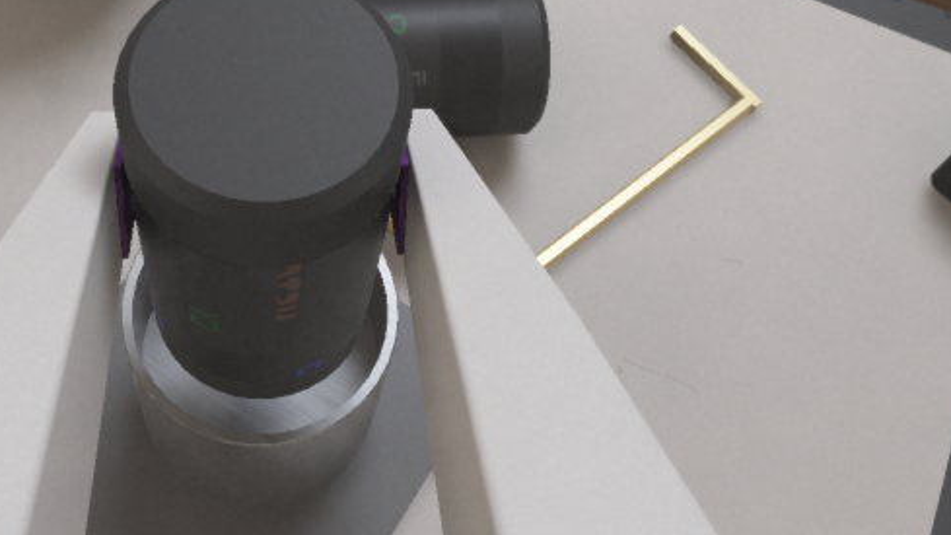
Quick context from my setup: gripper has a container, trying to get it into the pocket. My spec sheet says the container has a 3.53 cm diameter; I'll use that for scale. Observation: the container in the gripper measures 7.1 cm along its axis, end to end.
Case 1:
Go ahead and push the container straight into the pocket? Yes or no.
Yes. It's lined up and straight, so slide it straight in.
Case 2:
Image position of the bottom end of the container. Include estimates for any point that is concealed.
[260, 300]
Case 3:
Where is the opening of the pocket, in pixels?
[260, 308]
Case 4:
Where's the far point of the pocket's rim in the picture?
[262, 193]
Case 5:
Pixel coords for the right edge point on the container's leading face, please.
[354, 301]
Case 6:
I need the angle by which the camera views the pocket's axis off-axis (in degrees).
20.6°
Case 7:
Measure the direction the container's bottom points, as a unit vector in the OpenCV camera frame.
[-0.04, 0.44, 0.90]
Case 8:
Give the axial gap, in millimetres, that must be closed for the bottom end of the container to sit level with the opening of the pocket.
6 mm
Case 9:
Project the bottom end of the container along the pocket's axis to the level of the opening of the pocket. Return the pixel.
[260, 312]
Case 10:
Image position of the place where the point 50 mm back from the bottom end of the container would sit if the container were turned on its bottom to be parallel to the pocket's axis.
[263, 162]
